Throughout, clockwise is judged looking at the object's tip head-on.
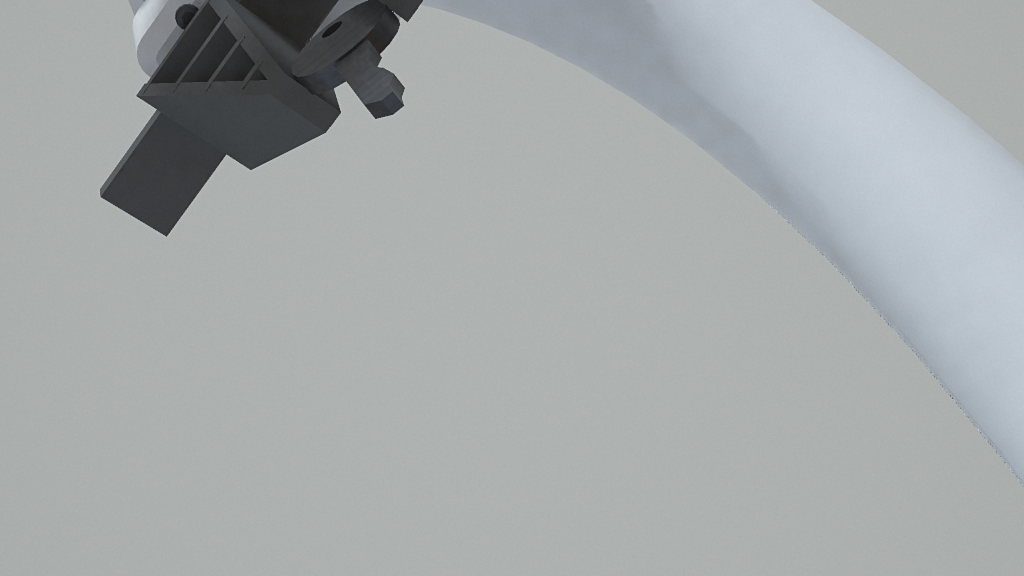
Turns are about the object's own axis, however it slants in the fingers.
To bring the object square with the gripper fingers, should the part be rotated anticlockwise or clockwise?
Anticlockwise
